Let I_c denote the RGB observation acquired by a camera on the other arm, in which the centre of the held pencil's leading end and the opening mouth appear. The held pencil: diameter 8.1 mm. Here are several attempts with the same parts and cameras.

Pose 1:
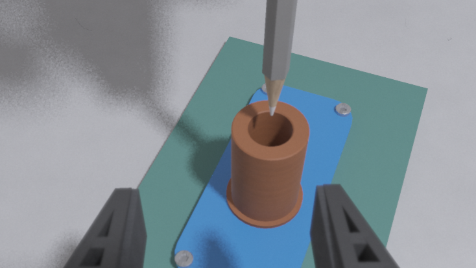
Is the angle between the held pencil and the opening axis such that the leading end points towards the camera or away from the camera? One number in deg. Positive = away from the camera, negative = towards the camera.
0
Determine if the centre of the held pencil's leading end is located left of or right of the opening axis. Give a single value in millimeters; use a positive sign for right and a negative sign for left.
0
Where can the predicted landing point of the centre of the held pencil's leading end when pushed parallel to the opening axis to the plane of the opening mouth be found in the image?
(270, 128)
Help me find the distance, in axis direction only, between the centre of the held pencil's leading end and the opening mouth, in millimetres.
7 mm

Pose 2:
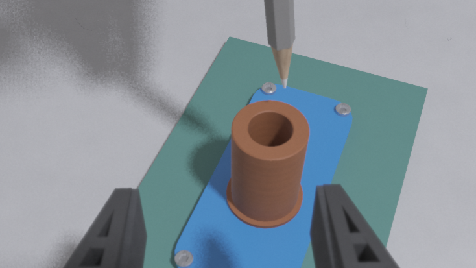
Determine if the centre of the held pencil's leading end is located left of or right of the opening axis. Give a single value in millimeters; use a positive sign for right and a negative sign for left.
+3
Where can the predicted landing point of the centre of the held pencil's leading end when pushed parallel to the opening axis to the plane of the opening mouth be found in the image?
(281, 112)
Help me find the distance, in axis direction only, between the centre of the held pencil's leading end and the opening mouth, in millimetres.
12 mm

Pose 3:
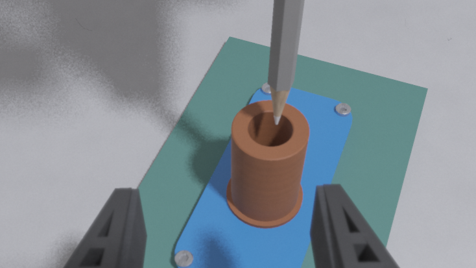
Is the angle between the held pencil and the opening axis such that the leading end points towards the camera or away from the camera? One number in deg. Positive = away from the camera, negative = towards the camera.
0
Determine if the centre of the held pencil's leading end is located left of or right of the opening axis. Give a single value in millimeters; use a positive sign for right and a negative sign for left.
+2
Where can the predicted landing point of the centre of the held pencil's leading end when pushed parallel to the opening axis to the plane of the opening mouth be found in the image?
(276, 128)
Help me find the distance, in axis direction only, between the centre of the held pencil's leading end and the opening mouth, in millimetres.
2 mm

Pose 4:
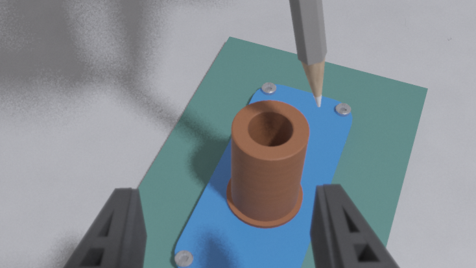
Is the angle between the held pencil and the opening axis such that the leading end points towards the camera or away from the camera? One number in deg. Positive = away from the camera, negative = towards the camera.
-3
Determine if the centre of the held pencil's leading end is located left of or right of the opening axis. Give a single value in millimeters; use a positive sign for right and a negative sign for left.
+14
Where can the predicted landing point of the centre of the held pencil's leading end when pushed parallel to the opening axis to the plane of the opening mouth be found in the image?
(311, 141)
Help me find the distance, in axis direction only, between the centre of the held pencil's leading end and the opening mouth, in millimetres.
17 mm

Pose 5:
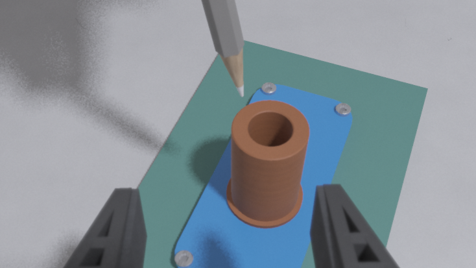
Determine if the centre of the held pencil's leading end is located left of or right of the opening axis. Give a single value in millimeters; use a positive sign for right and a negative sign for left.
-10
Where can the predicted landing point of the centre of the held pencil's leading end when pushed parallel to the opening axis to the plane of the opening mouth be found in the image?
(241, 136)
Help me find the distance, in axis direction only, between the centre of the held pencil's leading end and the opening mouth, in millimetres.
20 mm

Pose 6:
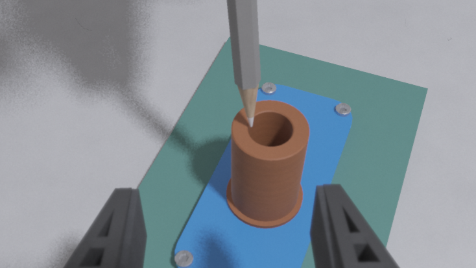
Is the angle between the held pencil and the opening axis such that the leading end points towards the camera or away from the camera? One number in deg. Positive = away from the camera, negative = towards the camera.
-5
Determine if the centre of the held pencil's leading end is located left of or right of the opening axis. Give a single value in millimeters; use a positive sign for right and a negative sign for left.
-6
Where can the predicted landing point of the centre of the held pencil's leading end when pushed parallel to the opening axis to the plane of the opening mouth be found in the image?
(251, 127)
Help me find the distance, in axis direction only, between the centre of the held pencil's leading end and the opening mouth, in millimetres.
1 mm

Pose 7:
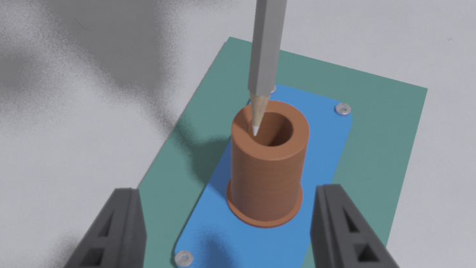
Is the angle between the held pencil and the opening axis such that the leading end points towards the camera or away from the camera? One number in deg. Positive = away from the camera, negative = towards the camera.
-8
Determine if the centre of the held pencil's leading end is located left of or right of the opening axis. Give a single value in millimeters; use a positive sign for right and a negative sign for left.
-5
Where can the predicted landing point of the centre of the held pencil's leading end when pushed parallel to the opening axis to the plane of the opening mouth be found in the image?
(254, 137)
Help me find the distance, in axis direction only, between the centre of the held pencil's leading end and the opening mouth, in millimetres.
1 mm

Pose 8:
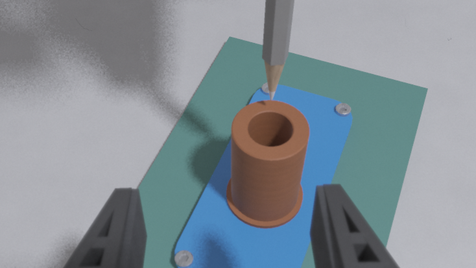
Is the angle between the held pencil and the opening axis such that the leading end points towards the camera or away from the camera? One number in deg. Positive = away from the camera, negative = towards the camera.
+1
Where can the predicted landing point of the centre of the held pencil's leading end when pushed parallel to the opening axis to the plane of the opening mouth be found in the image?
(270, 108)
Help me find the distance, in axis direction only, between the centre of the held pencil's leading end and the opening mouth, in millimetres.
5 mm
